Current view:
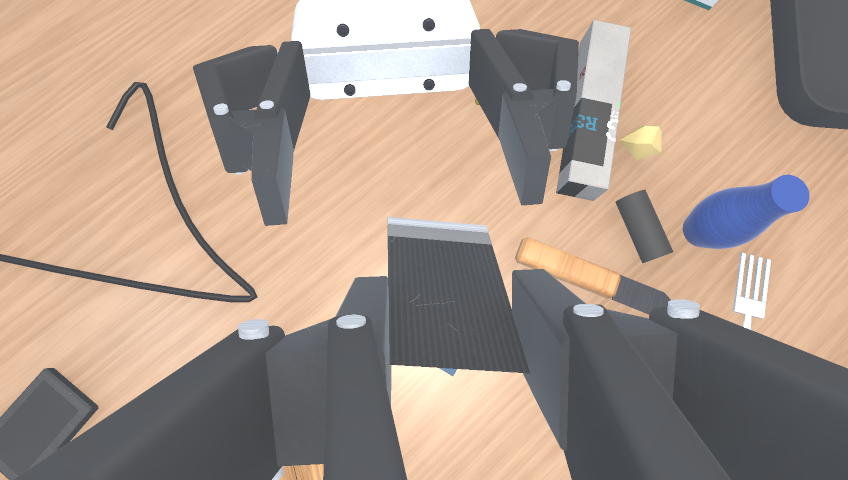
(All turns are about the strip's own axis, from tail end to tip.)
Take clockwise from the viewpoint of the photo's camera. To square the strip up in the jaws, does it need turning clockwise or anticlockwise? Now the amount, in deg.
Anticlockwise, 8.6°
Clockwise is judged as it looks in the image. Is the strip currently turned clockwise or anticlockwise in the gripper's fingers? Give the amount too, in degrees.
Clockwise, 8.6°
